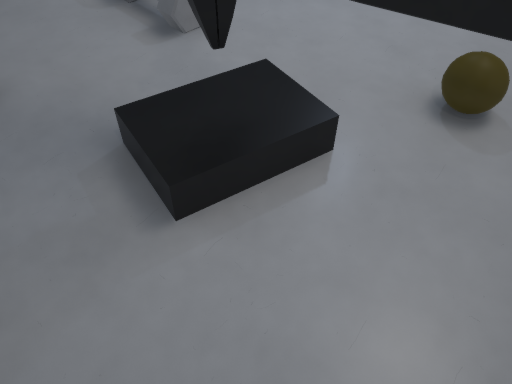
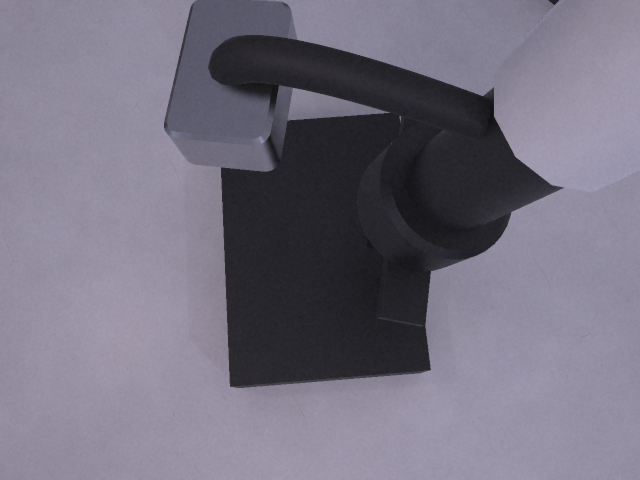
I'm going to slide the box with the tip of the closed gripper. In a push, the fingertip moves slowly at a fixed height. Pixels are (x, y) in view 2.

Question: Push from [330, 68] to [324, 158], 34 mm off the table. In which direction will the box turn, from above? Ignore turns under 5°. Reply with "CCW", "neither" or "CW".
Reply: neither
